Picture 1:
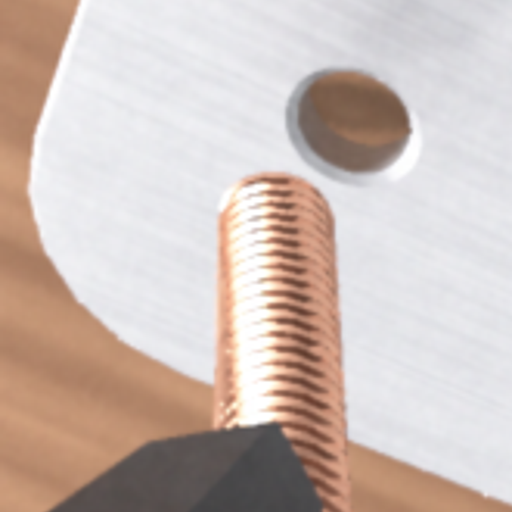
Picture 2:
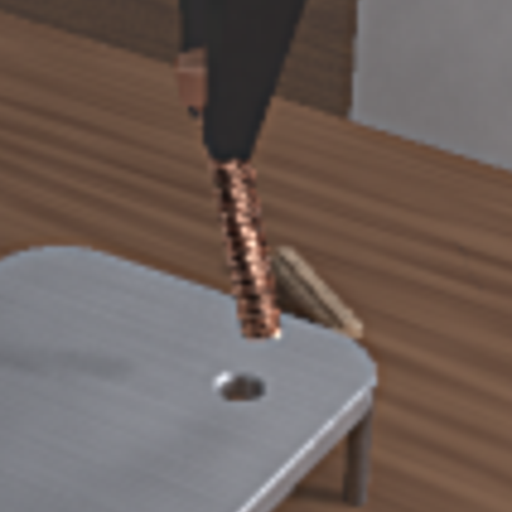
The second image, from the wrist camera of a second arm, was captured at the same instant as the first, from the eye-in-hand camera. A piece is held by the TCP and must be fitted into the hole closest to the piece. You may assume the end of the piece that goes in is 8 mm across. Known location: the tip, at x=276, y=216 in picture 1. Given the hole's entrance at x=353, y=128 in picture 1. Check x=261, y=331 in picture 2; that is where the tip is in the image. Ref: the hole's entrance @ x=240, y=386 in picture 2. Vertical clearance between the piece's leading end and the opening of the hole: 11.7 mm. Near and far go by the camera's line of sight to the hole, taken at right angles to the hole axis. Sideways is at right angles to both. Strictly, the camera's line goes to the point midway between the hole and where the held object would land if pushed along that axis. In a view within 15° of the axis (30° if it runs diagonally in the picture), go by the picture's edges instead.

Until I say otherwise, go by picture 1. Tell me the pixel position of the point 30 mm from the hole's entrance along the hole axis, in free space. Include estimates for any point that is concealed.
x=270, y=341
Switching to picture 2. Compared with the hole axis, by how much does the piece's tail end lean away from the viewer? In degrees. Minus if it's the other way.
2
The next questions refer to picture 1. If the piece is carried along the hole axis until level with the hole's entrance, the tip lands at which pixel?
x=308, y=141
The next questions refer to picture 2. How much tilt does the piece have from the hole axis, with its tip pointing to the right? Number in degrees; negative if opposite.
12
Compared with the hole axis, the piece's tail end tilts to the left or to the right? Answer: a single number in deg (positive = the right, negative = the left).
-12
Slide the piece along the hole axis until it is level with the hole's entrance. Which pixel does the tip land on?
x=259, y=384
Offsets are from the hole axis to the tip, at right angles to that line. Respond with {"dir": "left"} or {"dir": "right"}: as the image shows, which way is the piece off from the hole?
{"dir": "right"}
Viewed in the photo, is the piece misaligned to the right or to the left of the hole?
Right
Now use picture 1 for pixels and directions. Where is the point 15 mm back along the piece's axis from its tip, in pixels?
x=279, y=334
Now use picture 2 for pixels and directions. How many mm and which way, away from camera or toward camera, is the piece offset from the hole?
1.1 mm away from the camera.
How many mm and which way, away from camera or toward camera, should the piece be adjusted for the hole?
1.1 mm toward the camera.
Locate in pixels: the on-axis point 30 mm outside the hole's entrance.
x=246, y=247
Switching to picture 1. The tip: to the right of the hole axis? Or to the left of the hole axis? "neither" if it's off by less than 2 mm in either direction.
left
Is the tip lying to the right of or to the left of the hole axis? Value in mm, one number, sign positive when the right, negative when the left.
-2.6
